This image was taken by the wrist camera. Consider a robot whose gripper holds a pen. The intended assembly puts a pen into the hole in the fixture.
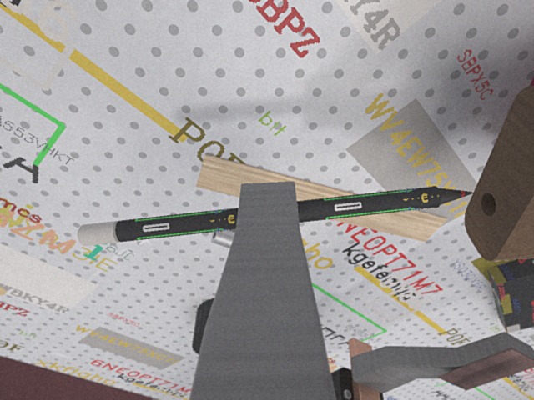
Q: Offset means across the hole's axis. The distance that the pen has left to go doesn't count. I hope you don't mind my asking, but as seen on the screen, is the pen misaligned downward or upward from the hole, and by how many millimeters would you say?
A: Upward, 4.8 mm
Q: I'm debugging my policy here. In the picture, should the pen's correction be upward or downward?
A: Downward
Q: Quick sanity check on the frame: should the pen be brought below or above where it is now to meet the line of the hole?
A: Below
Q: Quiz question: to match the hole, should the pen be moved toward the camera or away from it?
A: Away from it
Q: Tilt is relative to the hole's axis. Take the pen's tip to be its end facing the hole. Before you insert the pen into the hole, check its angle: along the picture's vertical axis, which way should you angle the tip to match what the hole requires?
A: Down
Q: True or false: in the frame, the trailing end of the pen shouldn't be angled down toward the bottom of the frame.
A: True
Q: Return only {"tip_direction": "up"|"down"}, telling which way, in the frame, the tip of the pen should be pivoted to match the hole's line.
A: {"tip_direction": "down"}
